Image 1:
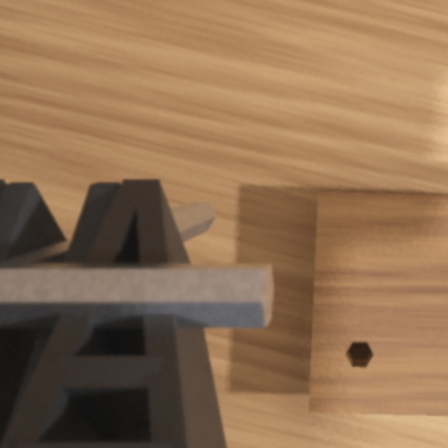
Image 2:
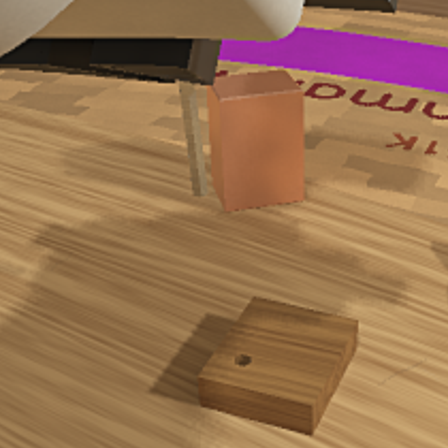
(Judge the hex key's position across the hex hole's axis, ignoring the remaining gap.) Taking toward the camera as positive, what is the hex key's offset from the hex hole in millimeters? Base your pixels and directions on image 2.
-29.8 mm

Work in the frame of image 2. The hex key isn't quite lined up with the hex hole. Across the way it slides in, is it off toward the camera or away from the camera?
away

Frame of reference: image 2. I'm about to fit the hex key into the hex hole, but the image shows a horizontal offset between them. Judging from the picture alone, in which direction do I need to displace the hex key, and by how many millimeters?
Right, 7.8 mm.

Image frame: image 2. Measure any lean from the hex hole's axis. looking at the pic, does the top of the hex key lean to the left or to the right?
left

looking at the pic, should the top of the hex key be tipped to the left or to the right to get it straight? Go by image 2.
right

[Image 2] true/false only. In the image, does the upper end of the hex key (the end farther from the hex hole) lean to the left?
true
